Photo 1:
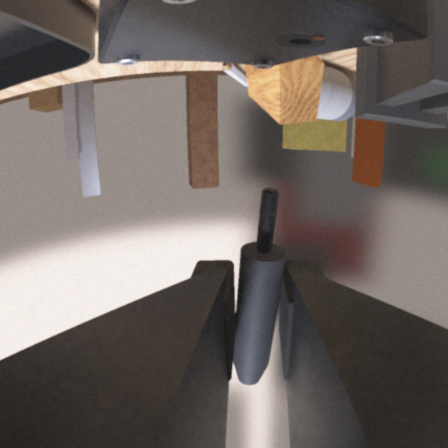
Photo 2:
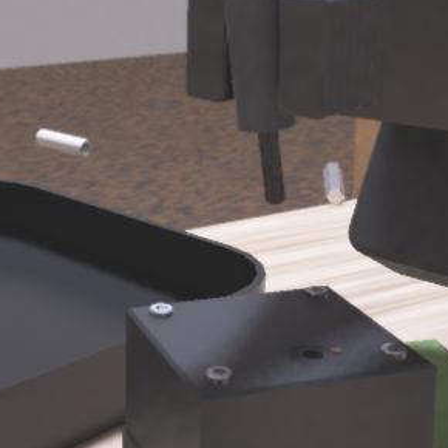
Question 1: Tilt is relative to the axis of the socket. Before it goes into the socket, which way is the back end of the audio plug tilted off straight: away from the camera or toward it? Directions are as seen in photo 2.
The back end is tilted 1.9° toward the camera.

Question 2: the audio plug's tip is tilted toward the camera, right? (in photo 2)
no

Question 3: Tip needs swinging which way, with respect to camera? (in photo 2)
Toward the camera.

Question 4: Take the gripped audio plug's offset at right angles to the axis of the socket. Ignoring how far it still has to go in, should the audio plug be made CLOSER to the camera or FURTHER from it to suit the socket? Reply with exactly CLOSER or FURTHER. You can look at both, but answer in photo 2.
FURTHER

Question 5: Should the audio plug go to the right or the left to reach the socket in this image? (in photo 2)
The right

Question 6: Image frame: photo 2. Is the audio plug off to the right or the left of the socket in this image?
The left

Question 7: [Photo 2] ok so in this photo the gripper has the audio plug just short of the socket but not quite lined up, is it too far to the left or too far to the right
too far to the left

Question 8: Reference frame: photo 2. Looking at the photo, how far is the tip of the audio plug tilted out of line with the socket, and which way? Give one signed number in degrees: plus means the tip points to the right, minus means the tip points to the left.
7.5°

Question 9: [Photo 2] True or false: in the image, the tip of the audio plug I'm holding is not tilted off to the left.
True

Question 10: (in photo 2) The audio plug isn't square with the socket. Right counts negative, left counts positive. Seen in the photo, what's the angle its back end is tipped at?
7.5°
